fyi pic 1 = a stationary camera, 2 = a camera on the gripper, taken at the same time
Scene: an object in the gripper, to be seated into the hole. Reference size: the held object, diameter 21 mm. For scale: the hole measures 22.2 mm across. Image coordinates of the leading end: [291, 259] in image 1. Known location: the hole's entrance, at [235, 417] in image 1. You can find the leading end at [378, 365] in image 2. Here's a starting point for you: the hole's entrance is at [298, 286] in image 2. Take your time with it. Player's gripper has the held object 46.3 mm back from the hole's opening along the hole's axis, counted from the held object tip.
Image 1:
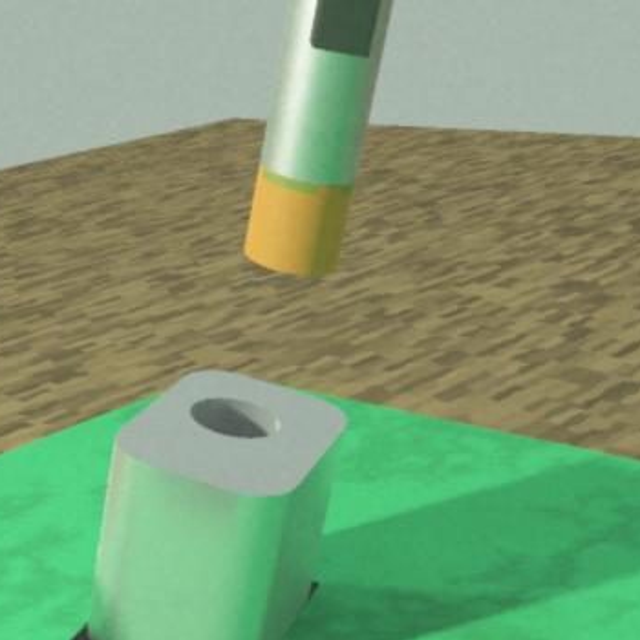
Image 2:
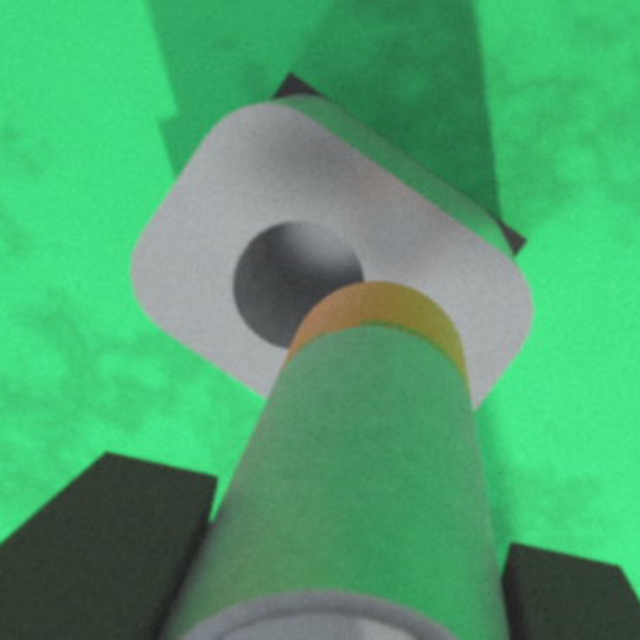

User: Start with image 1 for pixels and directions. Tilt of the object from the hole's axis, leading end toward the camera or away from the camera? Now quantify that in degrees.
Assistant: 0°

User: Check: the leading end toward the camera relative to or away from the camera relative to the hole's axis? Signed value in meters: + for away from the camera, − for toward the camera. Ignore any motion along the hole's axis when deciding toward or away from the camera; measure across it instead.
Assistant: -0.0140

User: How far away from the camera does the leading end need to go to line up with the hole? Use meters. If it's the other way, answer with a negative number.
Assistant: 0.0140

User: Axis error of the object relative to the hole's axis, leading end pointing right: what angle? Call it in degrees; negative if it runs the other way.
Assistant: 0

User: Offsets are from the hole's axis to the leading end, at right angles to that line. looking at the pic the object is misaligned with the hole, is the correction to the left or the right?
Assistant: to the left

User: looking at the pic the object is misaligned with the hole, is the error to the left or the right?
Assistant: to the right
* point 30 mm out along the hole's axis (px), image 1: [256, 302]
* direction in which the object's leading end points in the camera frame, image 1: [-0.18, 0.89, 0.42]
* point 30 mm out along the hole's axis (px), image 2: [272, 335]
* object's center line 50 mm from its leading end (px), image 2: [348, 581]
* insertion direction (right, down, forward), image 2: [0.00, -0.16, 0.99]
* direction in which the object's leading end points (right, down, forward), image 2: [0.00, -0.16, 0.99]
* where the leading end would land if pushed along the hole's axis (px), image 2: [389, 281]
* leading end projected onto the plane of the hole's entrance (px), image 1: [254, 446]

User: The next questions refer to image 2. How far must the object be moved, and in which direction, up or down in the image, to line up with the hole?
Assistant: 0.8 mm down

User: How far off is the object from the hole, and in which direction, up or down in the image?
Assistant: 0.8 mm up
